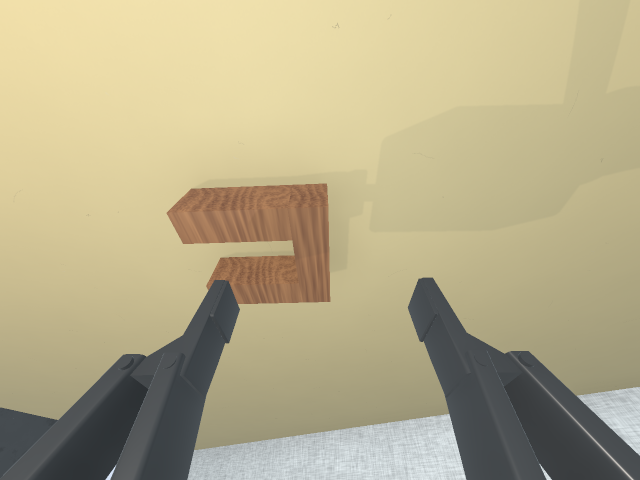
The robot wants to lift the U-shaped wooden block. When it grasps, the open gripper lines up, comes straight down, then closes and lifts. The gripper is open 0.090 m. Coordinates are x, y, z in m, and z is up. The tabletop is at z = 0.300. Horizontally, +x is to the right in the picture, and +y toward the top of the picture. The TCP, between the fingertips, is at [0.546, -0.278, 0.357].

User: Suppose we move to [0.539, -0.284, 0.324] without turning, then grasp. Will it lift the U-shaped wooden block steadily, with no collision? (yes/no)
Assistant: yes
